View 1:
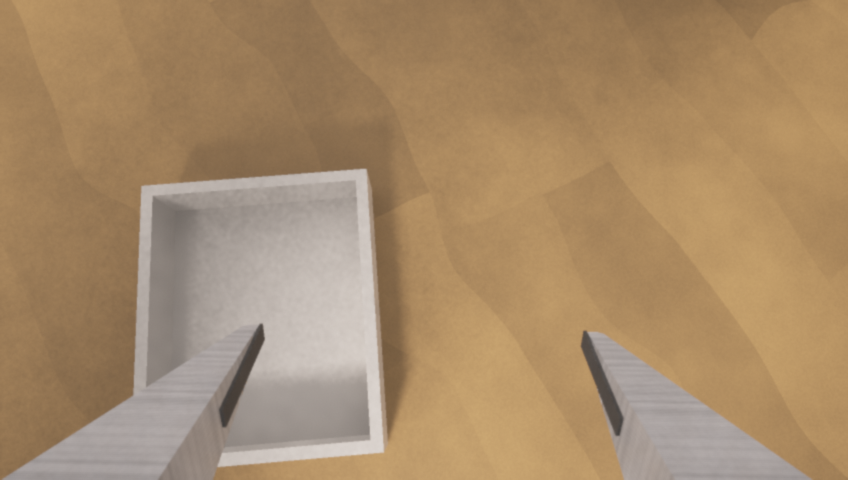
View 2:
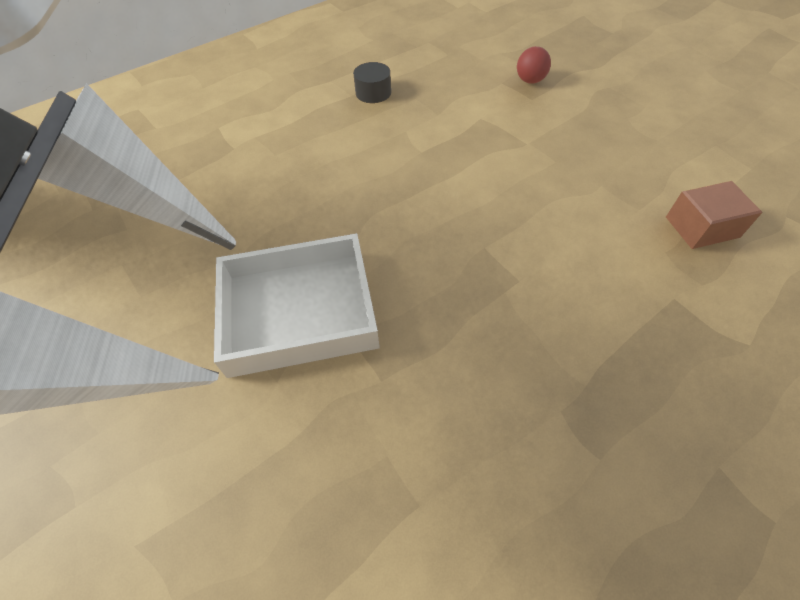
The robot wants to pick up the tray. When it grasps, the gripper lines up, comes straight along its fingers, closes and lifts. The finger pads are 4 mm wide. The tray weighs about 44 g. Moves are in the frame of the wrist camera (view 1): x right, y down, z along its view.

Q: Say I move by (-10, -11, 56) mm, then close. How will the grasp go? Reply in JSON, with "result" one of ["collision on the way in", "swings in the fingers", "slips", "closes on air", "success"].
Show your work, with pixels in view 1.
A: Open fingertips: (283, 265) and (497, 269)
Their height above the table: 42 mm
Way in: clear.
Between the pads: nothing. They close 25 mm short of it.
Answer: {"result": "closes on air"}

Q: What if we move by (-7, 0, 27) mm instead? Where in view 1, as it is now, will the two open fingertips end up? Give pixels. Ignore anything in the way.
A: (265, 314) and (522, 319)
